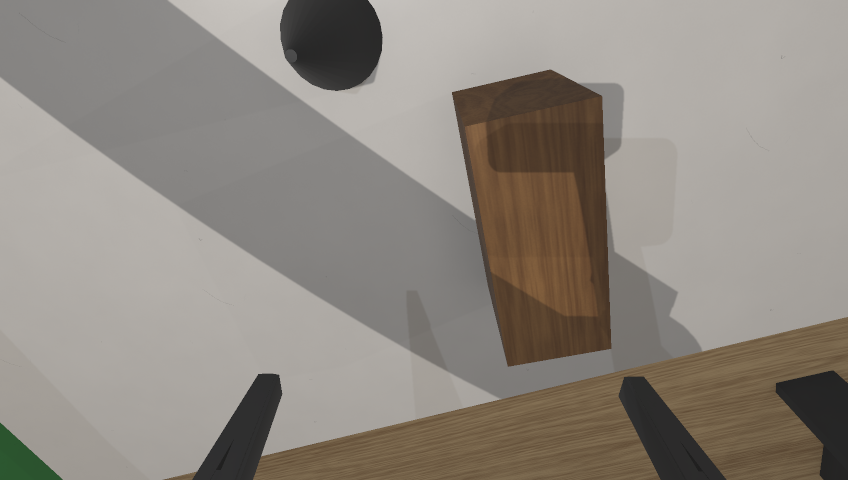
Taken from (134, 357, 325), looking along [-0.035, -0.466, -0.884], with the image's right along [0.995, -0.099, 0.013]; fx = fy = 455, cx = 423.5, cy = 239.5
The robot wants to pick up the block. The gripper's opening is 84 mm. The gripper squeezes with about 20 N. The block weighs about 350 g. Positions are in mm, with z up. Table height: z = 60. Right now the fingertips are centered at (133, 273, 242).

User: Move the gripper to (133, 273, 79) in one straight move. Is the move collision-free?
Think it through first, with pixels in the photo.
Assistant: Path of the gripper's tip: (452, 385) to (432, 168)
Height above the table: 182 mm to 19 mm
After 105 mm, a finger hits the block at (529, 219).
Answer: No.
